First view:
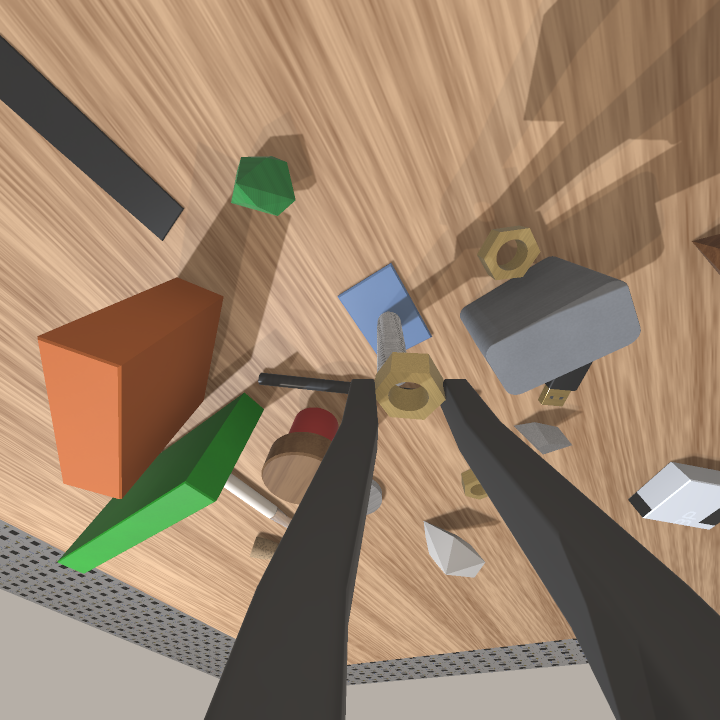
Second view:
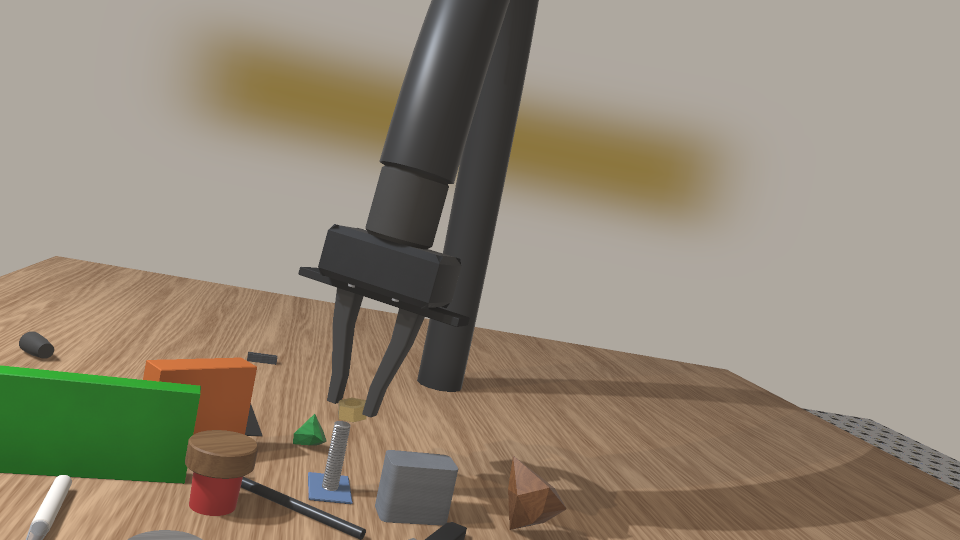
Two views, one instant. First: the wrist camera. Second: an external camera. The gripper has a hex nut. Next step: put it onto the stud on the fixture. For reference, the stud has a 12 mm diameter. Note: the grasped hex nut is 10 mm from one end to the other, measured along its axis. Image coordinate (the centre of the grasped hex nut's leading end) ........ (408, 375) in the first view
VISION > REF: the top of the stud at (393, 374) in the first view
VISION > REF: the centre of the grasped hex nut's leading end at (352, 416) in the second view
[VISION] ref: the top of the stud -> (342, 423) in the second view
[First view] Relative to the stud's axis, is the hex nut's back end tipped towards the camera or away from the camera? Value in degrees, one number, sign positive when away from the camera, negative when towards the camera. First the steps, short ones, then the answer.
If it were straight, the hex nut would be seen about 34° from end-on
It's seen about 40° from end-on
Its back end leans 40 - 34 = 6° away from the camera, so its leading end points towards the camera
Final answer: 6
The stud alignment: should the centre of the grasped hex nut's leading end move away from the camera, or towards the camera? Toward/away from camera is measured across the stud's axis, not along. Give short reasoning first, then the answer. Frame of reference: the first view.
The first view: leading end at (408, 375), stud at (393, 374)
The second view: leading end at (352, 416), stud at (342, 423)
Let g be the gap along the axis, d the offset away from the first view's camera, and s the offset to the right in the first view
s ≈ 5.2 mm
In the first view it looks 0.9 mm out along the axis: 0.55 g + 0.83 d - 0.04 s = 0.9
In the second view it looks 5.8 mm out along the axis: 0.95 g - 0.31 d - 0.08 s = 5.8
Solving: g = 5.7 mm, d = -2.5 mm
Final answer: Away
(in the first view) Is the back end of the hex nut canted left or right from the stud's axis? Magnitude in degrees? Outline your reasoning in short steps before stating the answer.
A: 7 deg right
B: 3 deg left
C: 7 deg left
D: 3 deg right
Leading end at (408, 375)
10 mm back along its center line: (408, 396)
If it were straight, that would be at (412, 394)
The difference has a component of 4.0 px left
At about 3.31 px/mm, that's 4.0 / 3.31 = 1.2 mm
Its back end leans asin(1.2 / 10) = 7° that way, so its leading end points right
Final answer: C
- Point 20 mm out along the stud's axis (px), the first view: (396, 411)
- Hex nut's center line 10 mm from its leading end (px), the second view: (352, 403)
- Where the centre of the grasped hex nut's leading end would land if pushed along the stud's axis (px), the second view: (350, 424)
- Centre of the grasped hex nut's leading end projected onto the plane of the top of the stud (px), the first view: (407, 366)
